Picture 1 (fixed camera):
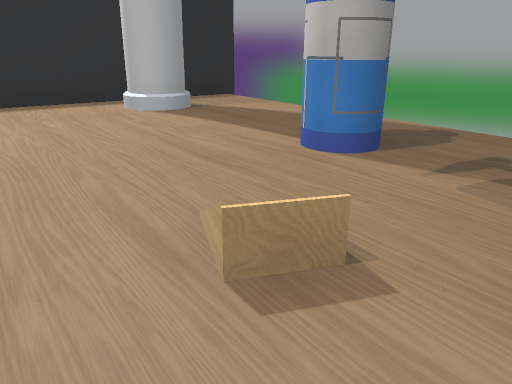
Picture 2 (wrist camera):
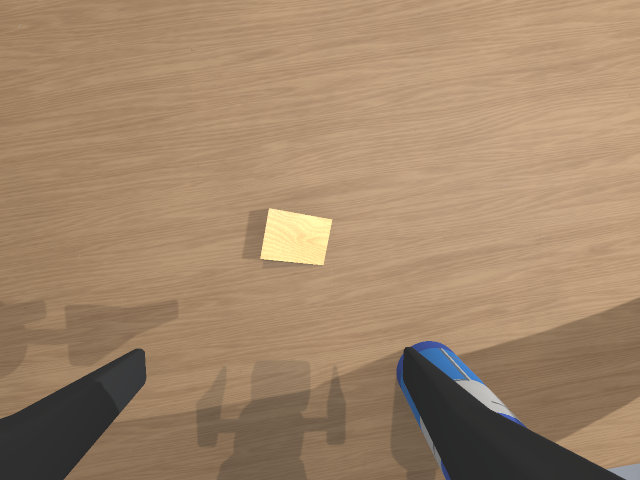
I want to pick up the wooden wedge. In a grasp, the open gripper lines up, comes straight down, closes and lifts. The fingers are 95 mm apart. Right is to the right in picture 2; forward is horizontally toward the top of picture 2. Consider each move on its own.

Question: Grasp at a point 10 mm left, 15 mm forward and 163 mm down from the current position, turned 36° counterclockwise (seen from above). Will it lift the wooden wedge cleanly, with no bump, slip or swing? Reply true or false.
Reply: false

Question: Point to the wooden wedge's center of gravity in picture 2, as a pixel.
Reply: (289, 236)

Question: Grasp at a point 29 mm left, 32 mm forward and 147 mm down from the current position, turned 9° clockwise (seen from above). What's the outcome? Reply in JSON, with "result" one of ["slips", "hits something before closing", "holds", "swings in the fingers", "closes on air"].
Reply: {"result": "closes on air"}
